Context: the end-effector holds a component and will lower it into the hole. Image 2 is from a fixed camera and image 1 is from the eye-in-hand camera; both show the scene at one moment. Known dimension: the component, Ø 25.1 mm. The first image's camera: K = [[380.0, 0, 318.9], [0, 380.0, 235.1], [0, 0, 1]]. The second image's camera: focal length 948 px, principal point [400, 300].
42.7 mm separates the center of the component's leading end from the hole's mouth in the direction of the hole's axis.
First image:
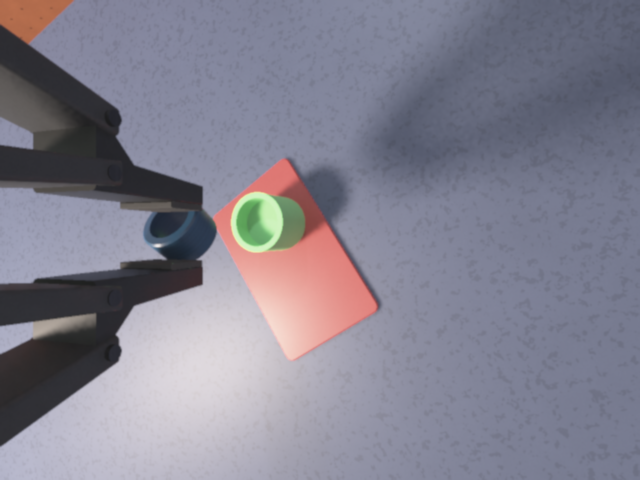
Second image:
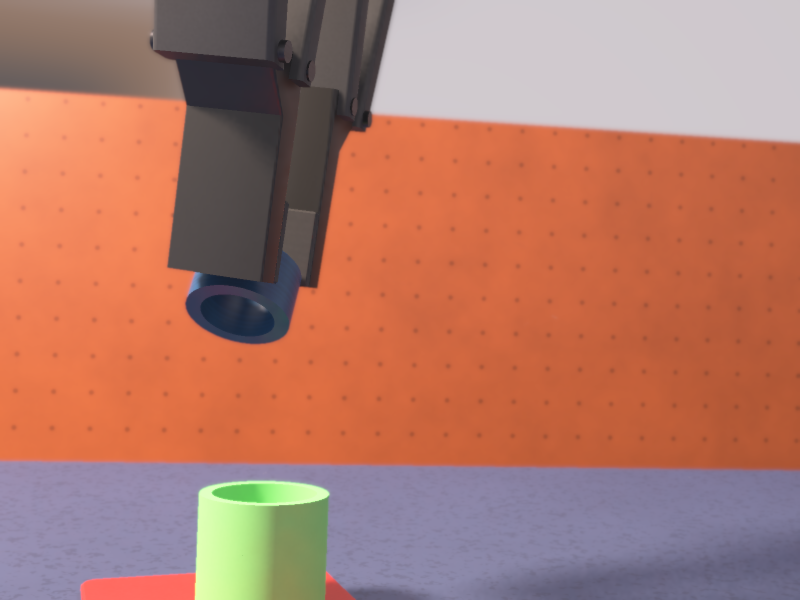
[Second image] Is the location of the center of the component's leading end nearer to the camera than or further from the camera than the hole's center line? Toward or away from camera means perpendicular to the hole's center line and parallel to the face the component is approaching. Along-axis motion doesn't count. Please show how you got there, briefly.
The second image: leading end at [237, 316], hole at [264, 492]
The first image: leading end at [191, 239], hole at [256, 222]
Let g be the gap along the axis, d the offset away from the second image's camera, and s the offset to the right in the second image
s ≈ -8.1 mm
In the second image it looks 40.9 mm out along the axis: 0.98 g + 0.18 d = 40.9
In the first image it looks 8.9 mm across the axis (down is positive): -0.9 d - 0.43 s = 8.9
Solving: g = 42.8 mm, d = -6.0 mm
Answer: nearer

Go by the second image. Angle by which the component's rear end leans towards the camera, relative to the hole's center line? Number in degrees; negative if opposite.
-32

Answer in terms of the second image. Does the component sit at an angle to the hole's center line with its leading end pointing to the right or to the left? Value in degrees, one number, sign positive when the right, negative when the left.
-11
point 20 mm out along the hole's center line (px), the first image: [233, 220]
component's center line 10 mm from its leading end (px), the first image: [176, 225]
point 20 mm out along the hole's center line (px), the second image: [267, 410]
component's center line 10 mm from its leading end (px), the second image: [247, 281]
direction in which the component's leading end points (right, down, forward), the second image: [-0.14, 0.82, -0.55]
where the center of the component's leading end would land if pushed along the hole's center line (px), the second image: [230, 497]
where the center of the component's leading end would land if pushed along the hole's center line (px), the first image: [247, 238]
